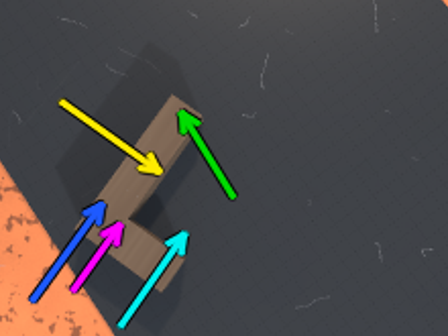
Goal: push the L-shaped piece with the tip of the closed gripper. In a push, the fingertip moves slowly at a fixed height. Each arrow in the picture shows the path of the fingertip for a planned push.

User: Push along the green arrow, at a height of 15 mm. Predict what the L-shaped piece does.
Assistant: It slides, and turns counterclockwise by about 15° (seen from above).
